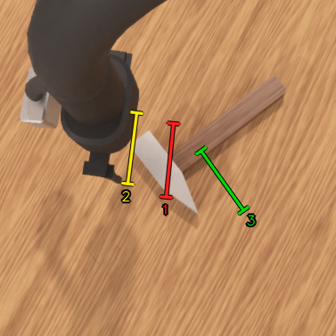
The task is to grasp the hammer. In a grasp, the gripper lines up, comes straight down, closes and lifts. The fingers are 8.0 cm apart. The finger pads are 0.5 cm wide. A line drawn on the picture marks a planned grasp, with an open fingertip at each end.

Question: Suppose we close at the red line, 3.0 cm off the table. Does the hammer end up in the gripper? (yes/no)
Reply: no
